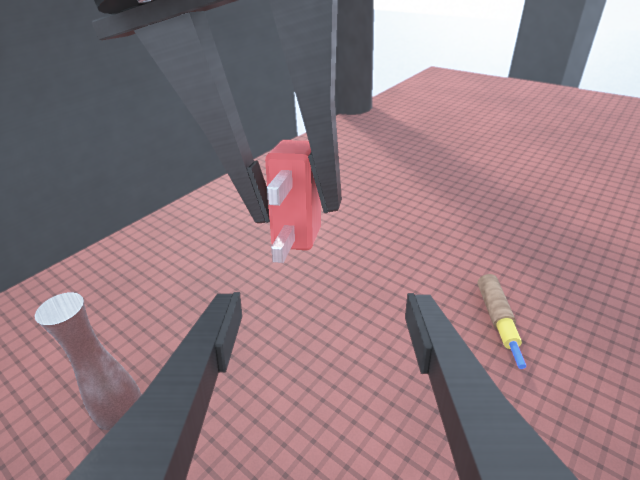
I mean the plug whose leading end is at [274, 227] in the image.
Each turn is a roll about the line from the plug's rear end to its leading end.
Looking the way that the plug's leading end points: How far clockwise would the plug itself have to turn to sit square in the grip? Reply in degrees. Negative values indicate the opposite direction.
+14
